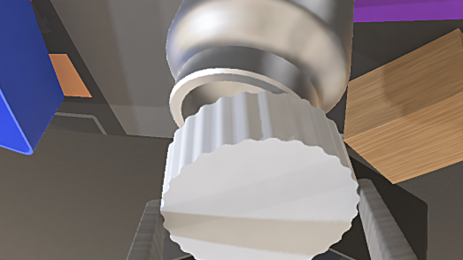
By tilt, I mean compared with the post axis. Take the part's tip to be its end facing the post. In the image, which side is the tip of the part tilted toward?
Left
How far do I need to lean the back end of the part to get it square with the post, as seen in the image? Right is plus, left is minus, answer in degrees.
-11.9°
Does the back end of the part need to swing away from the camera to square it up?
Yes
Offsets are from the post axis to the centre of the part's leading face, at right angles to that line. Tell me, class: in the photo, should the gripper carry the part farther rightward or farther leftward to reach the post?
It should carry it farther leftward.
